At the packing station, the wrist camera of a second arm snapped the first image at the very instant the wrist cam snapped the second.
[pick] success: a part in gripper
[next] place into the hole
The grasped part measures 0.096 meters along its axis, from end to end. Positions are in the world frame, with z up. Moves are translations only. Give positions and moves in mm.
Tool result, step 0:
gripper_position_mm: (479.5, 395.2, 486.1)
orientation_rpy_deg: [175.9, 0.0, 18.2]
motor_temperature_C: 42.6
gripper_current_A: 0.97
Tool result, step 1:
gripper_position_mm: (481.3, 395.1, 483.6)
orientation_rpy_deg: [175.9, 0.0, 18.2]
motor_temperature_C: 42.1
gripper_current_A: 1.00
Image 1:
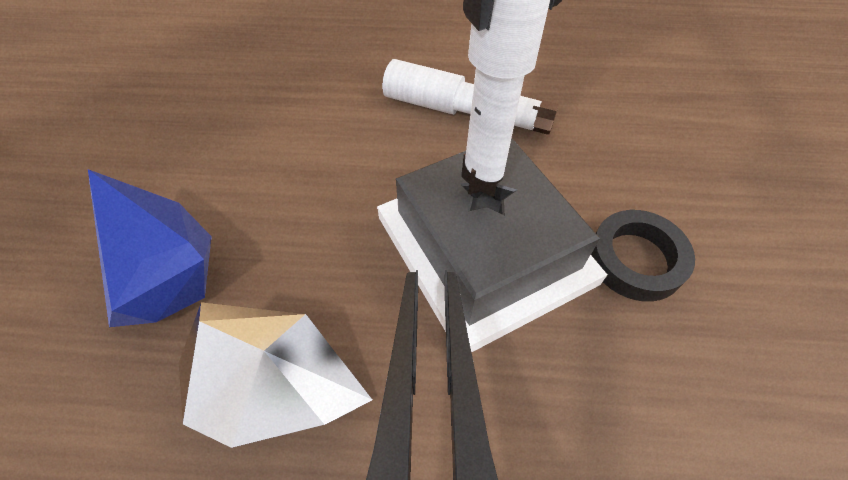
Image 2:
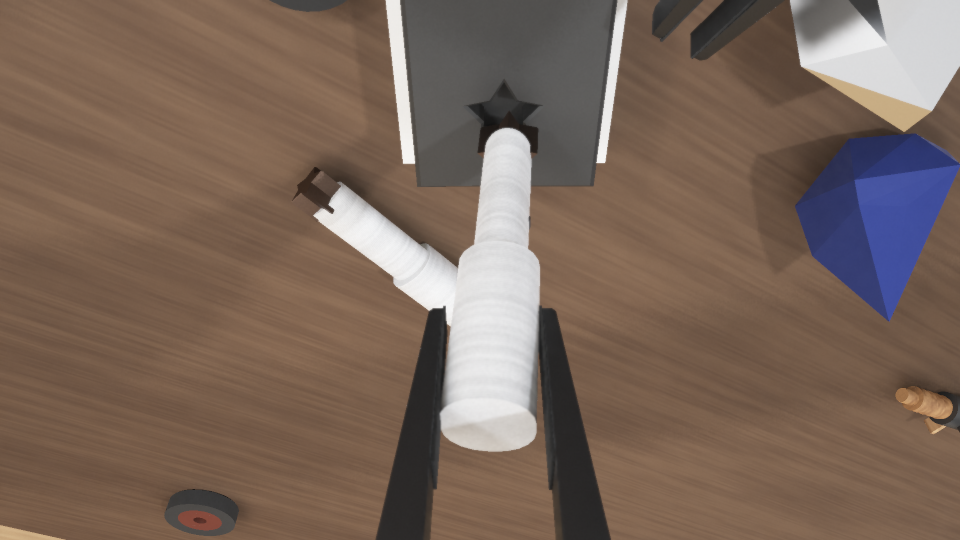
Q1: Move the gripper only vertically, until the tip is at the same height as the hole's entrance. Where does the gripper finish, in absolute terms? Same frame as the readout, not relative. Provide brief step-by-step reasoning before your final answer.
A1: Now at (481.3, 395.1, 483.6)
Move by (0.0, 0.0, -4.2)
x: 481.3 + 0.0 = 481.3
y: 395.1 + 0.0 = 395.1
z: 483.6 - 4.2 = 479.4
Final answer: (481.3, 395.1, 479.4)
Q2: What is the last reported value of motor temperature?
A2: 42.1 C
